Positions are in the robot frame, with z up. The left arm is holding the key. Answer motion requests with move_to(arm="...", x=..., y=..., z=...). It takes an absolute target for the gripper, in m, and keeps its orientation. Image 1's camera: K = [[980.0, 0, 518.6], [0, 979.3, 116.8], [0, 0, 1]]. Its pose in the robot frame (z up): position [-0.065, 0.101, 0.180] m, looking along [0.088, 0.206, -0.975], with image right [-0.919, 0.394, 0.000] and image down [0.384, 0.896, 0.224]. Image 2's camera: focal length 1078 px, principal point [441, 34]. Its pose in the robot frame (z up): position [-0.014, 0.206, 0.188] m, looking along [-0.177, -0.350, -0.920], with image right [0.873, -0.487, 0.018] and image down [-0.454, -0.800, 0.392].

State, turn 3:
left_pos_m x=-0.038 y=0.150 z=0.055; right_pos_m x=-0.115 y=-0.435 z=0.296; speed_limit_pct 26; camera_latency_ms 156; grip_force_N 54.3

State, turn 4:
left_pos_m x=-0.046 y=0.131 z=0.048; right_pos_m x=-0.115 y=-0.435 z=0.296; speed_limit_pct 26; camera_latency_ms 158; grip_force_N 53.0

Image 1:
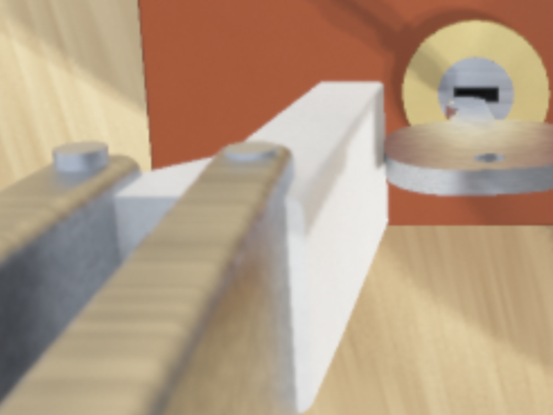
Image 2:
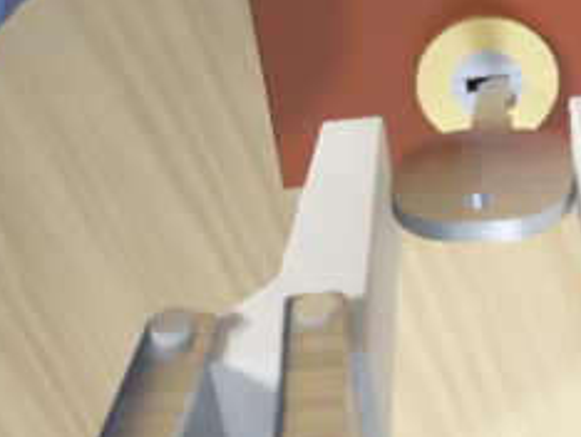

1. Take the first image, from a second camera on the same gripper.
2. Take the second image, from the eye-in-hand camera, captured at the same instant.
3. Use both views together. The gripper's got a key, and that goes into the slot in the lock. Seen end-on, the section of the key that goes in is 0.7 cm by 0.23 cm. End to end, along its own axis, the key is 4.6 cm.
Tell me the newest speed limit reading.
26%
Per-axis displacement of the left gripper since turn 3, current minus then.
x=-0.008 y=-0.019 z=-0.007
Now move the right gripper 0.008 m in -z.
move_to(arm="right", x=-0.115, y=-0.435, z=0.288)
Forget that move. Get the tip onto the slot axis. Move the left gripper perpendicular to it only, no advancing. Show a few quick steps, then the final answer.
Now at x=-0.046 y=0.131 z=0.048
Move by x=-0.003 y=0.000 z=0.000
x: -0.046 - 0.003 = -0.049
y: 0.131 + 0.000 = 0.131
z: 0.048 + 0.000 = 0.048
=> move_to(arm="left", x=-0.049, y=0.131, z=0.048)
